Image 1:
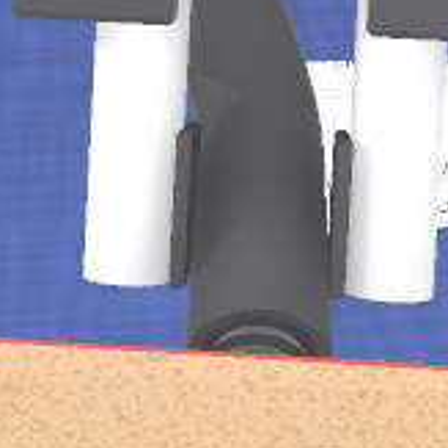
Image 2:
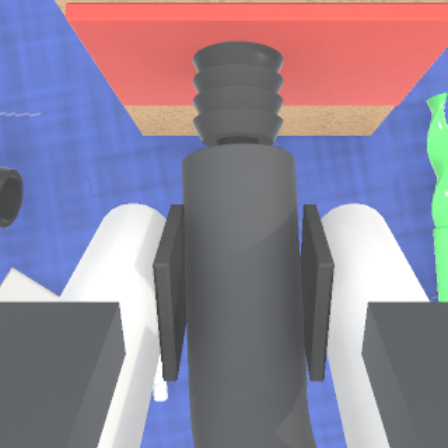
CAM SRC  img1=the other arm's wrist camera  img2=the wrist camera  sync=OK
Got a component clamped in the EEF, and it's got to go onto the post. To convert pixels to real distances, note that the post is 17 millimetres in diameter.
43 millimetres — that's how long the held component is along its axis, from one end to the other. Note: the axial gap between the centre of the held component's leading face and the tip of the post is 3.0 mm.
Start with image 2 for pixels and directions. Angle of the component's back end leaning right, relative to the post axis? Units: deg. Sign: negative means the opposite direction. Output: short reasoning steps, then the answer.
Leading end at (238, 161)
30 mm back along its center line: (245, 319)
If it were straight, that would be at (238, 319)
The difference has a component of 6.9 px right
At about 5.36 px/mm, that's 6.9 / 5.36 = 1.3 mm
Its back end leans asin(1.3 / 30) = 2° that way, so its leading end points left
Answer: 2

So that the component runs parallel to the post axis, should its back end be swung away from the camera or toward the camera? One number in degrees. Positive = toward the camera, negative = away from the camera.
-4

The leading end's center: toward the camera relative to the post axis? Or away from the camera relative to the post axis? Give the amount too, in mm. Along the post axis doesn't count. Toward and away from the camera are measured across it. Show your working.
Image 2: leading end at (238, 161), post at (238, 142)
Image 1: leading end at (259, 359), post at (258, 360)
Let g be the gap along the axis, d the offset away from image 2's camera, and s the offset to the right in image 2
s ≈ 0.0 mm
In image 2 it looks 3.6 mm out along the axis: 0.97 g + 0.26 d = 3.6
In image 1 it looks 0.1 mm out along the axis: 0.69 g - 0.72 d - 0.02 s = 0.1
Solving: g = 3.0 mm, d = 2.7 mm
Answer: away, 2.7 mm
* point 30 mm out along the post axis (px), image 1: (268, 227)
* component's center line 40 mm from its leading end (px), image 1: (261, 176)
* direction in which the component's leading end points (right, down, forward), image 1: [-0.01, 0.60, -0.80]
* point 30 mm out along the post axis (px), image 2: (238, 303)
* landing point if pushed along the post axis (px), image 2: (238, 146)
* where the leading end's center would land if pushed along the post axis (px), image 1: (257, 374)
